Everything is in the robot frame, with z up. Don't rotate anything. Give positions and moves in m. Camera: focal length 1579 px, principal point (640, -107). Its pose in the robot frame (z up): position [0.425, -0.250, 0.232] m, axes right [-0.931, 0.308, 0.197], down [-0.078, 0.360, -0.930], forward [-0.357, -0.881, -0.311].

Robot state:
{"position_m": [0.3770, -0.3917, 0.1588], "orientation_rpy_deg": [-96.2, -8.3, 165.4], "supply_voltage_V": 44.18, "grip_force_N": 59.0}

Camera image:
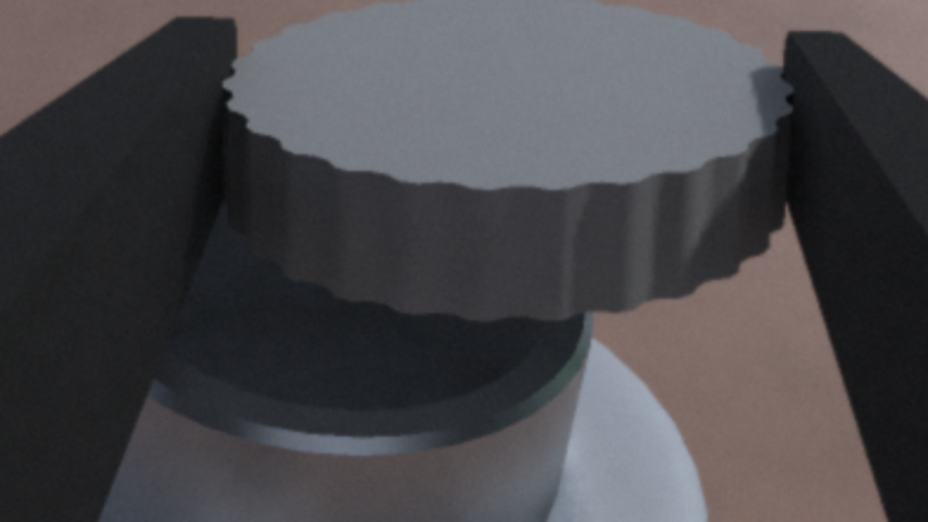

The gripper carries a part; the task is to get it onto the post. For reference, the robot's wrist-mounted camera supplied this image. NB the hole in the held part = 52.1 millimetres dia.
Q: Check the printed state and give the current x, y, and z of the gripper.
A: [0.3770, -0.3917, 0.1588]
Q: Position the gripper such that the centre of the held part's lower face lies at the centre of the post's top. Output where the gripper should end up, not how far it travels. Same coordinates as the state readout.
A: [0.3929, -0.3906, 0.1491]
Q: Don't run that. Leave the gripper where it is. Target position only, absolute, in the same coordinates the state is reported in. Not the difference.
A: [0.3770, -0.3917, 0.1588]
